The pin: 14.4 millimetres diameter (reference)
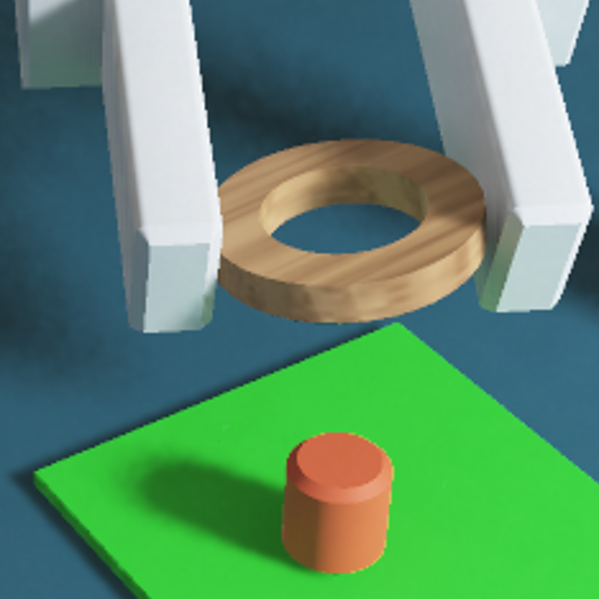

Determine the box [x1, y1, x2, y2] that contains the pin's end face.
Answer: [297, 432, 383, 488]
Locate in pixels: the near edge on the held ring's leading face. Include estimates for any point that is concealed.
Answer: [339, 325]
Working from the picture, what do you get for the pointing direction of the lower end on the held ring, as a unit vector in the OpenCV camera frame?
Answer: [0.10, 0.83, 0.55]
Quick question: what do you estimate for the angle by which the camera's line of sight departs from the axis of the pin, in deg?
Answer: 49.5
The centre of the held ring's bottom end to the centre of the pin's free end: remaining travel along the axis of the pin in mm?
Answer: 29.3 mm
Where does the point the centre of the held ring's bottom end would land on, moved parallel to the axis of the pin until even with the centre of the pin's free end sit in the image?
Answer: [332, 420]
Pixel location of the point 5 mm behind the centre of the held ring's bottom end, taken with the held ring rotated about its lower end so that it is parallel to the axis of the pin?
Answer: [349, 214]
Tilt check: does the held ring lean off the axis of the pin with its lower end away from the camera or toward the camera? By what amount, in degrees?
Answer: 2.0° toward
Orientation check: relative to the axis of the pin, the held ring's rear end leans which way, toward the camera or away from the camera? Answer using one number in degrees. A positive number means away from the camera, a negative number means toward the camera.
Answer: 2.0
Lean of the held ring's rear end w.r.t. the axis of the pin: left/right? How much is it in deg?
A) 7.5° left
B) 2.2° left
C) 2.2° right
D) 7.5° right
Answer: A
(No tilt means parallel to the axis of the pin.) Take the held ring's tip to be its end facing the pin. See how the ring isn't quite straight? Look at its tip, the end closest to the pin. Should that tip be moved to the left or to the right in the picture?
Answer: Left
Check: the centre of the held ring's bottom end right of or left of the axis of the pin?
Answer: Left
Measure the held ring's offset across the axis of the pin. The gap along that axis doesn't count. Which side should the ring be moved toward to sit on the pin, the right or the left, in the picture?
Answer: right
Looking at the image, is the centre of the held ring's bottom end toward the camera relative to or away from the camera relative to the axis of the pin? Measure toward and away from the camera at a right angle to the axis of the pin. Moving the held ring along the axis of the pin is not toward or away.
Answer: Away
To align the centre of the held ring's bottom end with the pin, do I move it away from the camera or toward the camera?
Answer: Toward
